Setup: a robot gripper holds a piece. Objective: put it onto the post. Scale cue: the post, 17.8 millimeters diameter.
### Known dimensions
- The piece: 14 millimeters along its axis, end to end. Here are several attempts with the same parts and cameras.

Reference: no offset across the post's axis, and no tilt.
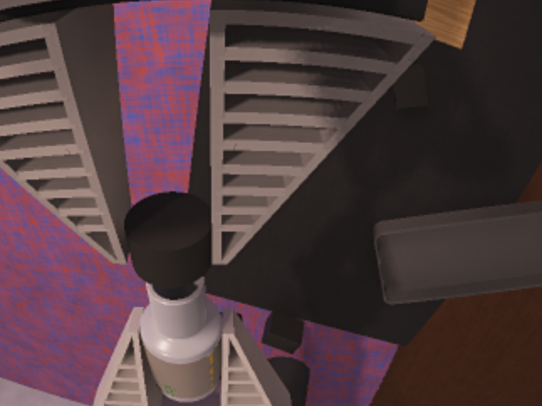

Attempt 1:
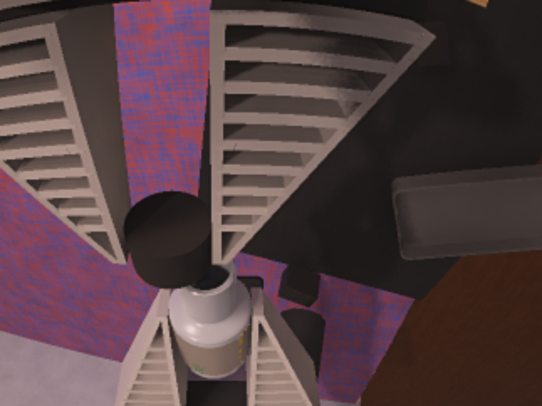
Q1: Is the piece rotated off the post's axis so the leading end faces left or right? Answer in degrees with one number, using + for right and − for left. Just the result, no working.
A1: -2
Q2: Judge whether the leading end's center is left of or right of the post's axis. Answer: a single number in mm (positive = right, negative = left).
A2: -8.7
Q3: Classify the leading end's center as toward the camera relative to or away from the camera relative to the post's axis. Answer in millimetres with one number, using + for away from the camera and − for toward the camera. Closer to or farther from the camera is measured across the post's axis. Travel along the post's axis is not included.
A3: 1.8
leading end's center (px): (173, 255)
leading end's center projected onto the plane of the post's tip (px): (175, 268)
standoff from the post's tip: 6.6 mm

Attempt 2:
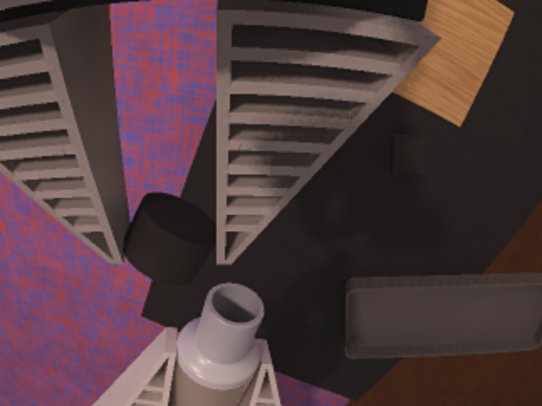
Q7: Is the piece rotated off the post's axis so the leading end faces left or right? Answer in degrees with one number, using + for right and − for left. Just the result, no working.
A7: -15
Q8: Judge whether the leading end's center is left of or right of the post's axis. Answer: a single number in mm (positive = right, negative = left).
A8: -24.5
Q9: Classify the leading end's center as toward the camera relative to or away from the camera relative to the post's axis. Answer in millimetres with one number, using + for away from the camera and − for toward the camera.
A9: 0.5
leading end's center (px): (159, 257)
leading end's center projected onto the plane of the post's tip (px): (155, 281)
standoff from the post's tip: 9.7 mm

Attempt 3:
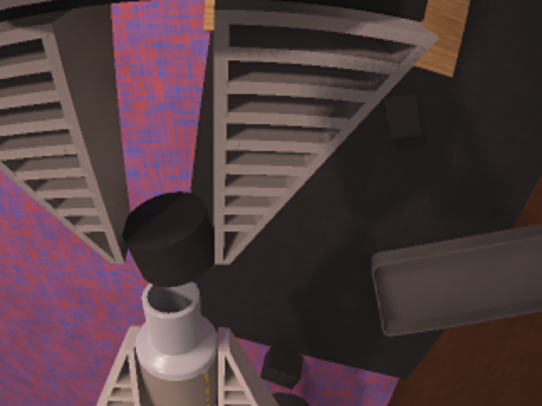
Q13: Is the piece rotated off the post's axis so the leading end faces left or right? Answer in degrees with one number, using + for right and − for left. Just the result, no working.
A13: 13
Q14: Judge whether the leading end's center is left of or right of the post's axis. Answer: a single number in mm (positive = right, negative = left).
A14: 3.3
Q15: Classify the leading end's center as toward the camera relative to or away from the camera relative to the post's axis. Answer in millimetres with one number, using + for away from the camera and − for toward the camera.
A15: 0.7
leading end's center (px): (178, 256)
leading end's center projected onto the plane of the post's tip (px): (181, 292)
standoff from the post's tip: 14.3 mm

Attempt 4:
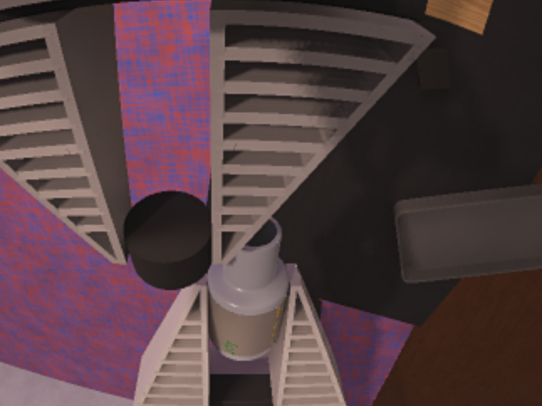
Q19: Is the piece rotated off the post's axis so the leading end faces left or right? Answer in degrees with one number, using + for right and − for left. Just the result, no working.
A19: 0
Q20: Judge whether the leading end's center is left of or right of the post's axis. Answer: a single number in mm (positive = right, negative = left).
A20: -23.6
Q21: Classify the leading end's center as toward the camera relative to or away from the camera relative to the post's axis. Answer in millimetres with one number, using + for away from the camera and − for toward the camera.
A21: -12.0
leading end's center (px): (172, 254)
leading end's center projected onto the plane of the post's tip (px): (173, 259)
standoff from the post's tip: 1.9 mm

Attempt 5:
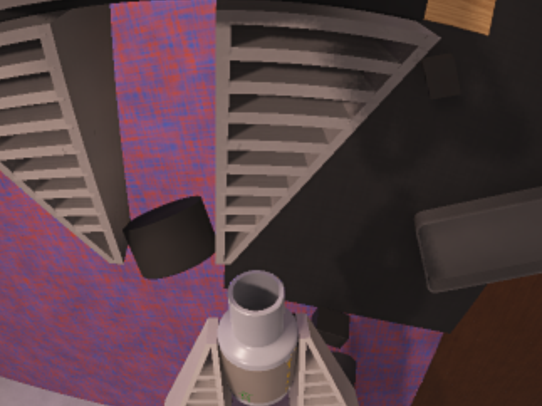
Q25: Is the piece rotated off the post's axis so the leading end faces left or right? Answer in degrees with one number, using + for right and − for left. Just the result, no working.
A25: 11
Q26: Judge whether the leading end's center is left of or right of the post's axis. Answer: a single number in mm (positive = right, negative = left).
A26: -20.3
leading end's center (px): (180, 259)
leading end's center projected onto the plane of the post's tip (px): (190, 297)
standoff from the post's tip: 17.6 mm

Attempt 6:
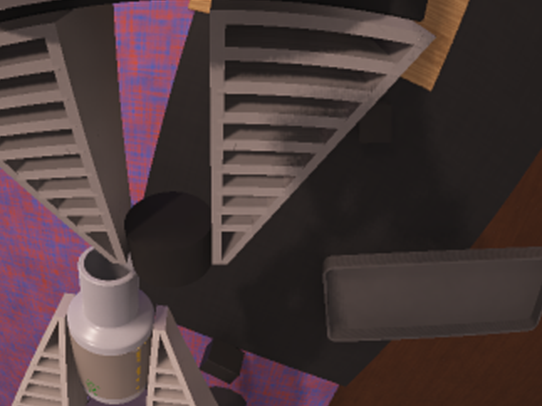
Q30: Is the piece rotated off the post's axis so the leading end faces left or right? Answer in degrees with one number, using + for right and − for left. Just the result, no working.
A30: 10
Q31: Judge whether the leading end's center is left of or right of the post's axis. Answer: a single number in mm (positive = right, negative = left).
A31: 17.9
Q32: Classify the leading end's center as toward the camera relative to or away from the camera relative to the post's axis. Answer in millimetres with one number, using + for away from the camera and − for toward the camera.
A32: 0.3
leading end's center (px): (172, 256)
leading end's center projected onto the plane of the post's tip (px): (171, 264)
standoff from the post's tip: 3.1 mm

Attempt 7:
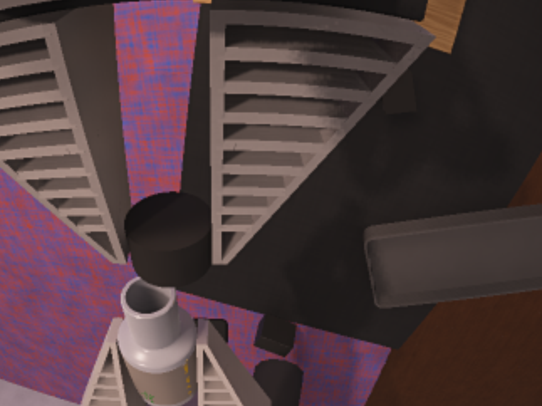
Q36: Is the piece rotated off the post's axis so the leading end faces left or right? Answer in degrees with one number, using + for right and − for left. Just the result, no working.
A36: 0
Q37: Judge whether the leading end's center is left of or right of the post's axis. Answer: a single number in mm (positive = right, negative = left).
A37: 9.0
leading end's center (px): (172, 256)
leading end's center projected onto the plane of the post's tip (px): (176, 293)
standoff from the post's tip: 16.6 mm
